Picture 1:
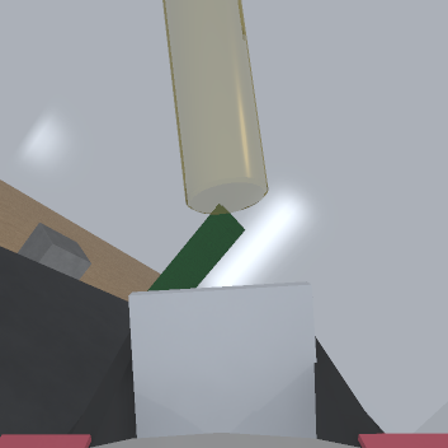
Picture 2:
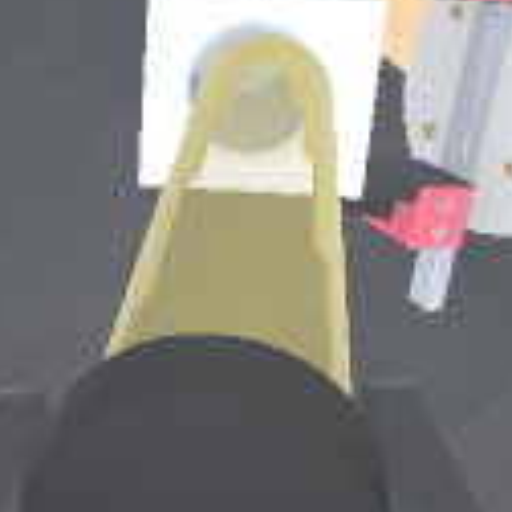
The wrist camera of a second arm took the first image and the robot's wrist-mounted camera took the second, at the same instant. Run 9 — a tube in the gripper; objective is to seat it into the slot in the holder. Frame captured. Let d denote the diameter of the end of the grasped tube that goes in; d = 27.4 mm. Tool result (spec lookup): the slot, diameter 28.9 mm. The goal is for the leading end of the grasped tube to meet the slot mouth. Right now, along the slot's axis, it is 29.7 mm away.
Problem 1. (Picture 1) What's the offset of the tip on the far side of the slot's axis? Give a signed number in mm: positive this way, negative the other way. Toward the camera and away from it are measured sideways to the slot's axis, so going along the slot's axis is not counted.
-0.1

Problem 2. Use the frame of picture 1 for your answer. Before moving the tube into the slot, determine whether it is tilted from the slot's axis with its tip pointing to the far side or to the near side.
near side

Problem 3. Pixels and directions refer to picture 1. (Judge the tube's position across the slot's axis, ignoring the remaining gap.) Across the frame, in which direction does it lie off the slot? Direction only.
right

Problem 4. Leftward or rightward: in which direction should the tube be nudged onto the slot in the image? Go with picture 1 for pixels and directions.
Leftward
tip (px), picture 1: (226,200)
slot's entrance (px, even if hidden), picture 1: (215,290)
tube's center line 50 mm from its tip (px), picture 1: (209,62)
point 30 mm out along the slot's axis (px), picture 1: (210,200)
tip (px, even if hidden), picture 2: (265,101)
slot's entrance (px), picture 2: (251,94)
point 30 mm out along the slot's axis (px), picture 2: (259,128)
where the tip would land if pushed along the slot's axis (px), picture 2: (256,69)
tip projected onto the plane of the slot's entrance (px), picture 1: (232,289)

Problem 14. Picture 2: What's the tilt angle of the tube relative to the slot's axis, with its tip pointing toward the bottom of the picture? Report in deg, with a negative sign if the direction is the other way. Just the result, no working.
-3

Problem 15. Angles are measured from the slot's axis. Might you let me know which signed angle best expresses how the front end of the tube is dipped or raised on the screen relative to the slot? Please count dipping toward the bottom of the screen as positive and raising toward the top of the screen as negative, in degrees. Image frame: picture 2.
-3°
